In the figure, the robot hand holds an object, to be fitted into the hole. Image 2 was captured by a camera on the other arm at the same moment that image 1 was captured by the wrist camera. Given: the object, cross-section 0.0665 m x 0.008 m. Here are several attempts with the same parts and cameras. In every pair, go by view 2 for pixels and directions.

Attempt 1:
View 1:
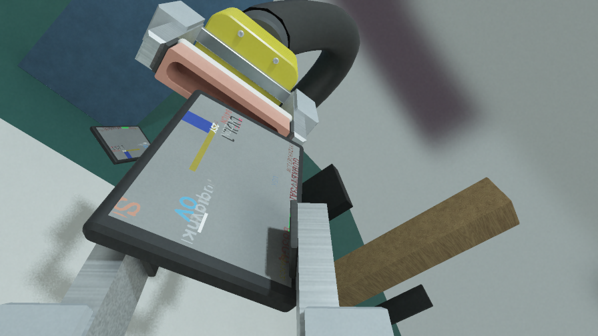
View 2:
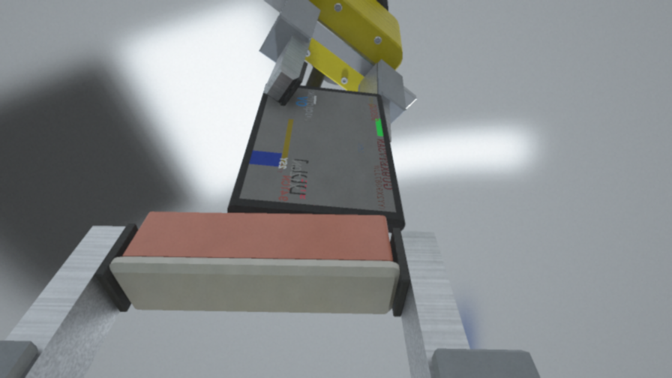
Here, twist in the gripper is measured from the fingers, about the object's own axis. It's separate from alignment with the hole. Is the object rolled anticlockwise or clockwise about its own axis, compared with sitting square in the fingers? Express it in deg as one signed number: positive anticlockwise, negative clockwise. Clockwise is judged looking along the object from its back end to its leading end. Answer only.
-29
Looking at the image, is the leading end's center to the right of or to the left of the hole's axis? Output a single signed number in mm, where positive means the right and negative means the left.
+16
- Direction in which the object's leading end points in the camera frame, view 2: [-0.01, 0.71, -0.71]

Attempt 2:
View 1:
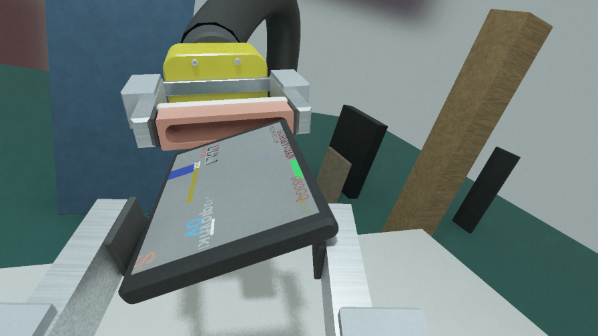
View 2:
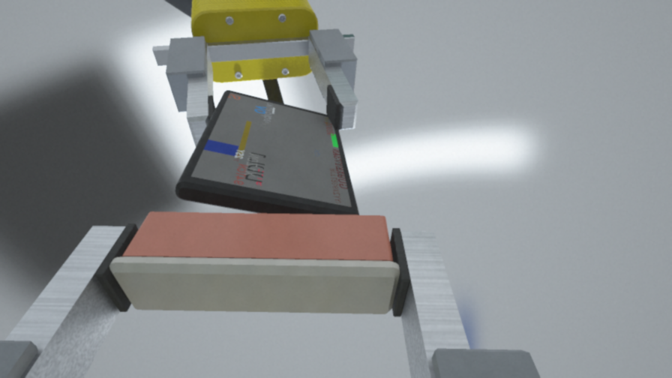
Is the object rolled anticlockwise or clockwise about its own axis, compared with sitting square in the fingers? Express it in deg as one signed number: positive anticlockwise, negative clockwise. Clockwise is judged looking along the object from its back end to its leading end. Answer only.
+17
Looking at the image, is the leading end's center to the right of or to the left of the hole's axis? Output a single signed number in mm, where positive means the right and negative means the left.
-1
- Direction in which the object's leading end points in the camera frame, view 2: [0.08, 0.57, -0.81]
